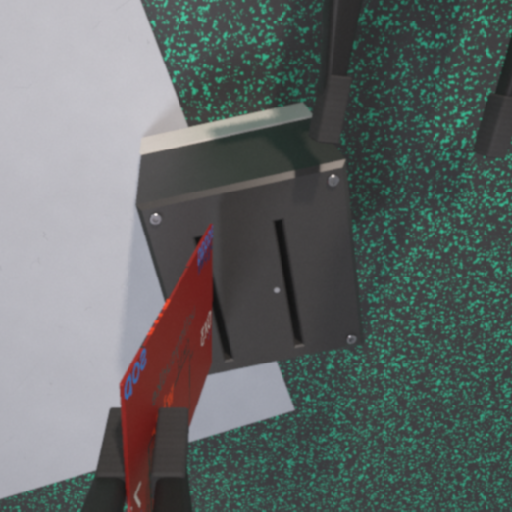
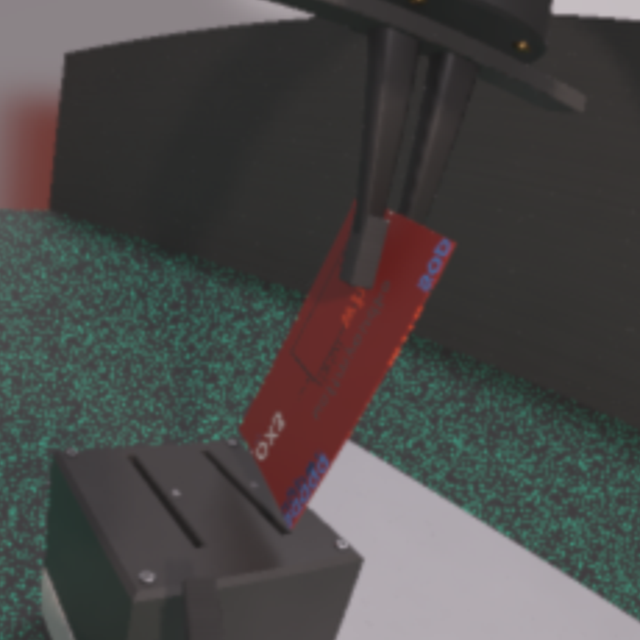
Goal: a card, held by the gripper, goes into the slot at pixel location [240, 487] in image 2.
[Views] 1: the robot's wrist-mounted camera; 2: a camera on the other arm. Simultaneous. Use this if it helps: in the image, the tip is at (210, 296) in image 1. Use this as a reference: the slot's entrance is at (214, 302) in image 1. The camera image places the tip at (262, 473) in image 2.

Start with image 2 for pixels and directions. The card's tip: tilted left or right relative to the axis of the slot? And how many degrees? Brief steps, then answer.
Tip at (262, 473)
50 mm back along its center line: (342, 330)
If it were straight, that would be at (294, 314)
The difference has a component of 50.3 px right
At about 3.54 px/mm, that's 50.3 / 3.54 = 14.2 mm
Its tail end leans asin(14.2 / 50) = 16° that way, so its tip points left
Answer: Left, 16°

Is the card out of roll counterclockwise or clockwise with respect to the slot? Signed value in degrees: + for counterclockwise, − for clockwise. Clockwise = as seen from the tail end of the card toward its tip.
-12

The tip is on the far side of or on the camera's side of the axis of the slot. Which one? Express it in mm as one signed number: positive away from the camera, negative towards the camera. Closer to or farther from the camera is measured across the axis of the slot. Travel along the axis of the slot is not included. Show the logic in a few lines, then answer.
Image 2: tip at (262, 473), slot at (240, 487)
Image 1: tip at (210, 296), slot at (214, 302)
Let g be the gap along the axis, d the offset away from image 2's camera, and s the offset to the right in image 2
s ≈ 5.8 mm
In image 2 it looks 5.2 mm out along the axis: 0.89 g + 0.46 d - 0.01 s = 5.2
In image 1 it looks -1.1 mm across the axis (right is positive): -0.5 d - 0.87 s = -1.1
Solving: g = 10.0 mm, d = -7.9 mm
Answer: -7.9

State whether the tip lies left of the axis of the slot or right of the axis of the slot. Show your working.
Tip at (262, 473), slot at (240, 487)
Gap along the axis ≈ 10.1 mm
Pushed straight in, it lands at (256, 502)
Its miss has a component of 18.3 px right
Scale that way ≈ 3.14 px/mm
Offset = 18.3 / 3.14 = 5.8 mm
Answer: Right

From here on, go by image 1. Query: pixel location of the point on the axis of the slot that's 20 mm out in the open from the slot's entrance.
(219, 337)

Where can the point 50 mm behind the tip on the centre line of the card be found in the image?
(173, 386)

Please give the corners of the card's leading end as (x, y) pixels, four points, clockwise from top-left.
(210, 227), (212, 227), (211, 359), (209, 359)

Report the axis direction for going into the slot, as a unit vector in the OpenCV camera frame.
[-0.07, -0.46, 0.89]

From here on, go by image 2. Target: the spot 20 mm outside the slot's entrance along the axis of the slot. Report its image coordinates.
(252, 430)

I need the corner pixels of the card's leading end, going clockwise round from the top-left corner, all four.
(239, 430), (241, 431), (290, 526), (287, 525)

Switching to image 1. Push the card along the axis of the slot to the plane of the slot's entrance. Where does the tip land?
(209, 280)
